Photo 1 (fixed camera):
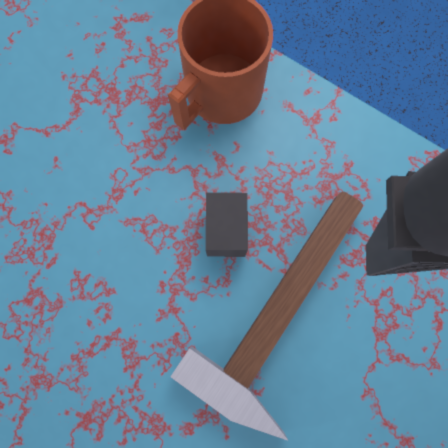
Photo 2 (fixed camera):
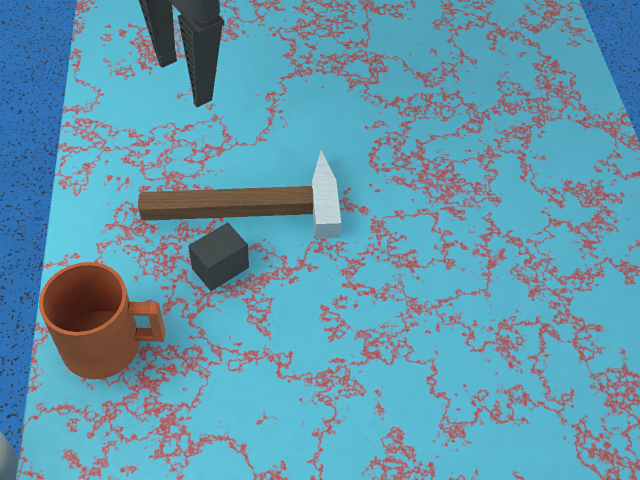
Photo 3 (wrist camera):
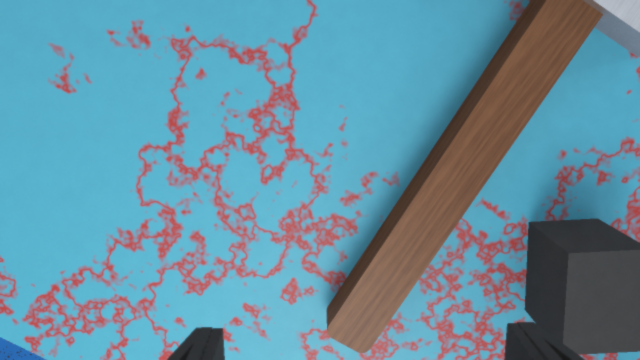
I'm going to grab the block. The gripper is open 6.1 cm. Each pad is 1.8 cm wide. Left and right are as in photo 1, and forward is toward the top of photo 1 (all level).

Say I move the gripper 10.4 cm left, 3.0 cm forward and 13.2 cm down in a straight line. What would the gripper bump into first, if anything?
The block
